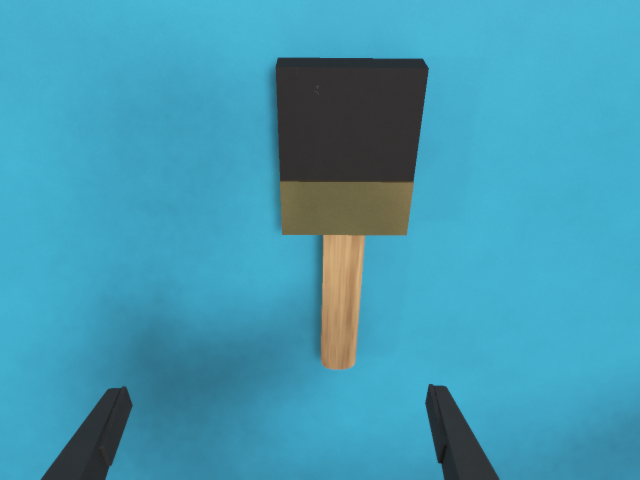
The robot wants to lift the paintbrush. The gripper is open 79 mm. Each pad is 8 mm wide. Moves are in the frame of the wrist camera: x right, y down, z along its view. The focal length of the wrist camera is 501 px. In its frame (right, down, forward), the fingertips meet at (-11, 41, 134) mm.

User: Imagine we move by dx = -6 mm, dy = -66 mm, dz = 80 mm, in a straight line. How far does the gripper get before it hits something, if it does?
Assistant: About 94 mm

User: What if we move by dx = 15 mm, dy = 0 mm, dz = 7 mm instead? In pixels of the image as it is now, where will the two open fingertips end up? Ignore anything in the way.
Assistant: (193, 388) and (475, 386)

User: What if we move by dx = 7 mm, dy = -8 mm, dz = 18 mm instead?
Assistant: (177, 350) and (437, 348)
